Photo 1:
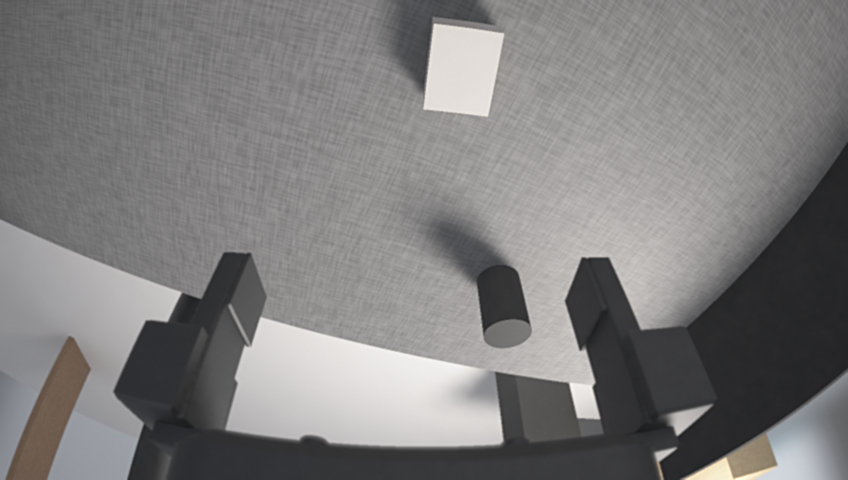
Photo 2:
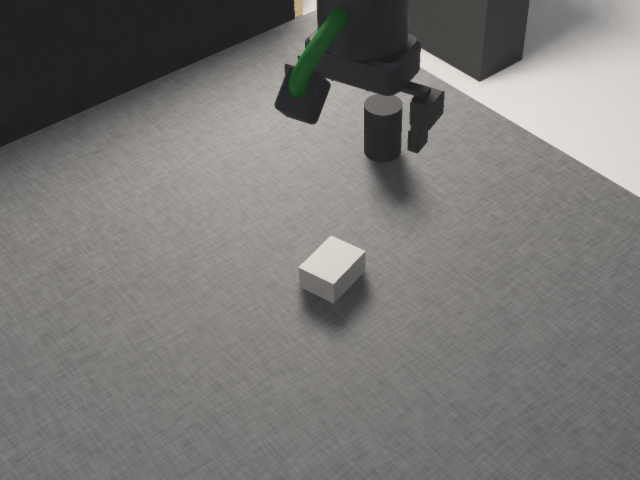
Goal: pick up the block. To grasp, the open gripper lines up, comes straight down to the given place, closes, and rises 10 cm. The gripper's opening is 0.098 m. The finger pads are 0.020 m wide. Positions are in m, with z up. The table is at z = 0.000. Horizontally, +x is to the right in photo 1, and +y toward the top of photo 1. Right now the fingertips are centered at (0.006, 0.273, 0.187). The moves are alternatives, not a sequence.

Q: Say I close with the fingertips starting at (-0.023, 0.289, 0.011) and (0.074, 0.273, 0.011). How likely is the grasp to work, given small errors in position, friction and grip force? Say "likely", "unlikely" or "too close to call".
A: likely

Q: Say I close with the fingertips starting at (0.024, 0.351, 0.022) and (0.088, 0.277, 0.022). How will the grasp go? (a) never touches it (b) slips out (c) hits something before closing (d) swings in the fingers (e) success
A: b

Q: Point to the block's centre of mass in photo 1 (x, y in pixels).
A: (460, 65)

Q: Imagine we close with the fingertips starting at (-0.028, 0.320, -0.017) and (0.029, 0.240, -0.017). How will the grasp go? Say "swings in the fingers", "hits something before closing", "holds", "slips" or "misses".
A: hits something before closing

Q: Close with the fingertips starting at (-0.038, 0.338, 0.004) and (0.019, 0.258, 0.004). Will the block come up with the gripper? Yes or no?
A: No

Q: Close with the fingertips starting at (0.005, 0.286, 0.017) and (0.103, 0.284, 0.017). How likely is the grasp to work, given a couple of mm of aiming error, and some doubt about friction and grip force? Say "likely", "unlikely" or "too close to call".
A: likely
